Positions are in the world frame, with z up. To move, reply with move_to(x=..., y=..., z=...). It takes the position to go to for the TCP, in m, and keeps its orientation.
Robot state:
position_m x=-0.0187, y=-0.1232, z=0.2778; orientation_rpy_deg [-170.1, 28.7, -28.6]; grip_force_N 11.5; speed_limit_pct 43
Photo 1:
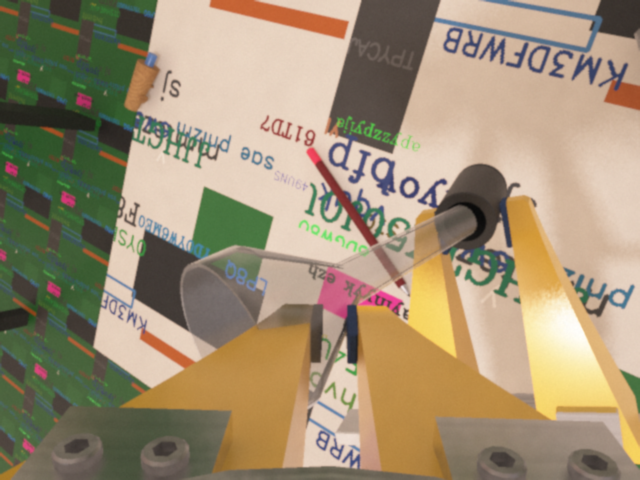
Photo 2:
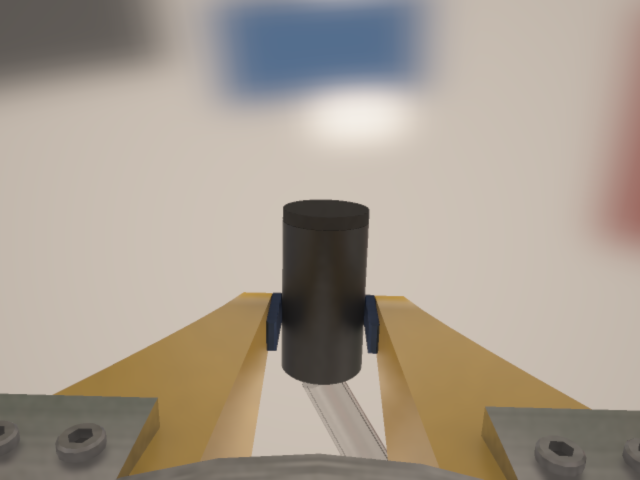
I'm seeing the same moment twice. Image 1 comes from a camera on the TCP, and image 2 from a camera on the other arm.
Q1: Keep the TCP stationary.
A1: move_to(x=-0.0187, y=-0.1232, z=0.2778)
